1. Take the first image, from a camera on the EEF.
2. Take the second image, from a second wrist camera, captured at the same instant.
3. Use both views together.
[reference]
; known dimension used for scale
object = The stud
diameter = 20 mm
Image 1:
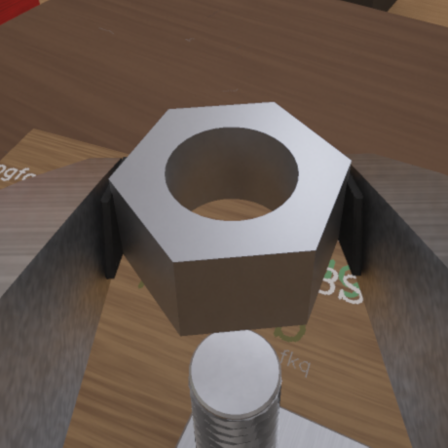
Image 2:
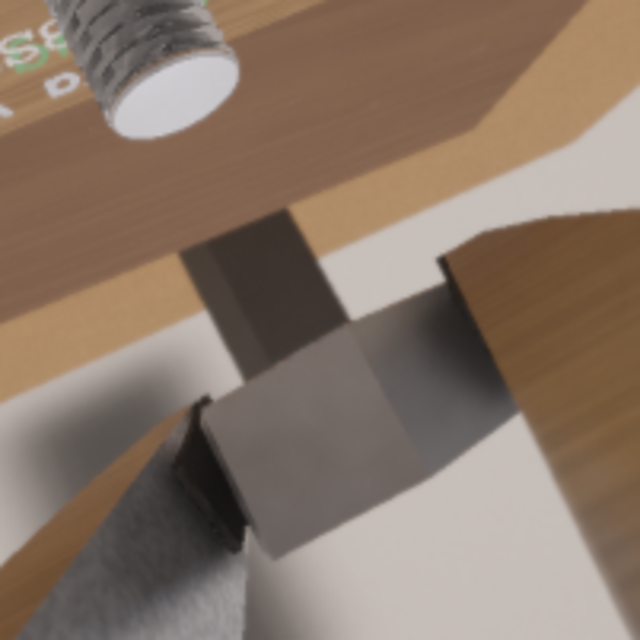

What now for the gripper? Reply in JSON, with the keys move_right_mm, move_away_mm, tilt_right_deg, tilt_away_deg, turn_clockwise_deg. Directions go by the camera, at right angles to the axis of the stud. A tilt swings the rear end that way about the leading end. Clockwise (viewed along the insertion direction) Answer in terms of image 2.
{"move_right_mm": -0.1, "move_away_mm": 0.0, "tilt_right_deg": 0, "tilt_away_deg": 0, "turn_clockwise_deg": 0}
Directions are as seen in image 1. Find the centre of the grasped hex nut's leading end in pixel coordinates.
(231, 243)
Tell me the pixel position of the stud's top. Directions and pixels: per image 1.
(234, 368)
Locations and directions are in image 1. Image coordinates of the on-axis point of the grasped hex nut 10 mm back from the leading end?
(231, 201)
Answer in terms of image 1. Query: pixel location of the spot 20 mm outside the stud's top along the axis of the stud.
(233, 311)
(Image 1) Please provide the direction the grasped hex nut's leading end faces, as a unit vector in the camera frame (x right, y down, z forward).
[0.02, 0.82, 0.57]
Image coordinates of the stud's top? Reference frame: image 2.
(177, 99)
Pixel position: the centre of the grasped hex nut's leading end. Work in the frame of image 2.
(319, 354)
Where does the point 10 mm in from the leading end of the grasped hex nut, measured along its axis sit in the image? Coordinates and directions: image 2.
(358, 428)
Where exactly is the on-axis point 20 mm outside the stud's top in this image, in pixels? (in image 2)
(246, 223)
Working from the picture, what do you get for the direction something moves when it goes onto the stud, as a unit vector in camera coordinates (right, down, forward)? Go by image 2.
[-0.49, -0.84, 0.24]
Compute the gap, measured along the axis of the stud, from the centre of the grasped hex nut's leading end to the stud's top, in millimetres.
39.3 mm
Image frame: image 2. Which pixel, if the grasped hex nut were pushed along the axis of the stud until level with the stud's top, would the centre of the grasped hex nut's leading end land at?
(178, 98)
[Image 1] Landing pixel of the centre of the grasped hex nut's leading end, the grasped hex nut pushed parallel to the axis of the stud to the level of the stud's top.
(234, 368)
